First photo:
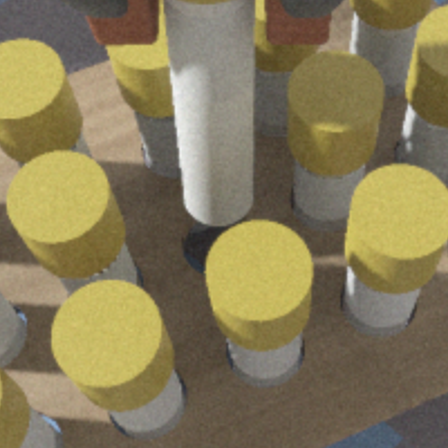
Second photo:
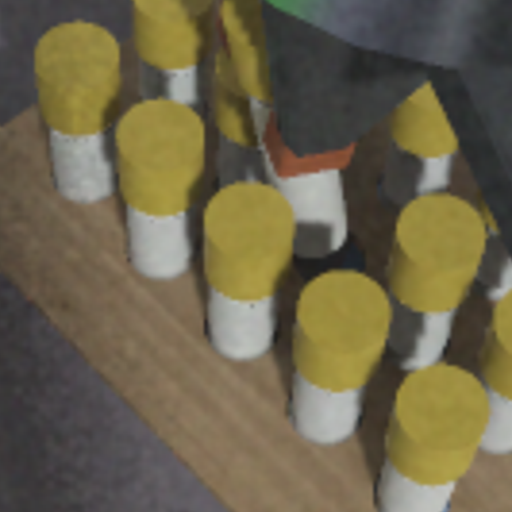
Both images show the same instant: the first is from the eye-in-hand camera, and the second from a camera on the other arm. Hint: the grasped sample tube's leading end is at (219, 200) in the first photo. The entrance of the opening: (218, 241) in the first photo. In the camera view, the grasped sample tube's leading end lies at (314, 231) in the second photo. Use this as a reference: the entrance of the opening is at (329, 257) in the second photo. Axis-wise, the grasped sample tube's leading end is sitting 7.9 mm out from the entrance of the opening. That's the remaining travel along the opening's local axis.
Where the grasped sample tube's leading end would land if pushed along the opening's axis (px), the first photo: (222, 223)
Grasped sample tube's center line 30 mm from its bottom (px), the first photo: (211, 45)
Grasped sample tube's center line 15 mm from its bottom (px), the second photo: (303, 176)
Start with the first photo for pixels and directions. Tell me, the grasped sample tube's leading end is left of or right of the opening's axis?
Right
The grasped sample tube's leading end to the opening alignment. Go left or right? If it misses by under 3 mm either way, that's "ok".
ok
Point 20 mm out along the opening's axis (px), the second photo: (341, 183)
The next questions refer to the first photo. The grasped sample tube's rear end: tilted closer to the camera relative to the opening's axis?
No
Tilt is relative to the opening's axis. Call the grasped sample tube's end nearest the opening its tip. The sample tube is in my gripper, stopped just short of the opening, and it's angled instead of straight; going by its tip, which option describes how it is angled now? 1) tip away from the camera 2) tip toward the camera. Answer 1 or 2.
2
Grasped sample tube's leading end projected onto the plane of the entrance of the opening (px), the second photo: (310, 259)
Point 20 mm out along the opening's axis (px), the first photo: (207, 178)
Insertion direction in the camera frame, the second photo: [-0.01, 0.44, 0.90]
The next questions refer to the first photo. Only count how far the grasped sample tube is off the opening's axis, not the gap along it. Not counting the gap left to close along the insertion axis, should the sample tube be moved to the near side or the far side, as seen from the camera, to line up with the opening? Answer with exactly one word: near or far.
near
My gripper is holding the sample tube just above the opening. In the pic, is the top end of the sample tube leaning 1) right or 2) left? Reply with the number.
1
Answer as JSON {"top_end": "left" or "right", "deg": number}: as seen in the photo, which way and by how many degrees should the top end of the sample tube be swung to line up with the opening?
{"top_end": "left", "deg": 4}
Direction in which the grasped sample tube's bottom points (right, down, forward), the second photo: [0.15, 0.42, 0.90]
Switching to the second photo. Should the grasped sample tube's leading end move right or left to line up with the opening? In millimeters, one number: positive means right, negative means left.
2.8
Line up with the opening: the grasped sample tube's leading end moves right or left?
Right
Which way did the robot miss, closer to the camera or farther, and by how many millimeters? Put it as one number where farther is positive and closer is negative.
-0.8 mm
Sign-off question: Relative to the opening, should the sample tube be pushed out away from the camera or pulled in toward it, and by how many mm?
Out away from the camera, 0.8 mm
